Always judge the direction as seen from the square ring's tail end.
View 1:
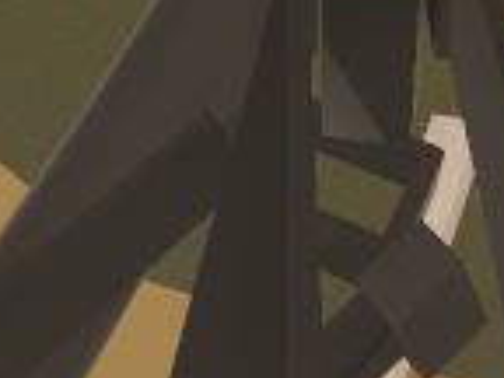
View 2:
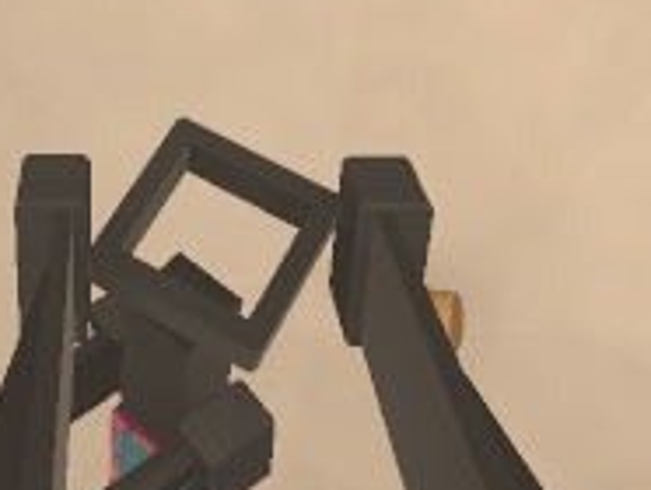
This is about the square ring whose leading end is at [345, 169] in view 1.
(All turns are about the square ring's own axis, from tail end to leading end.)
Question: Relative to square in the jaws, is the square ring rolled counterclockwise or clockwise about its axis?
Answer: clockwise
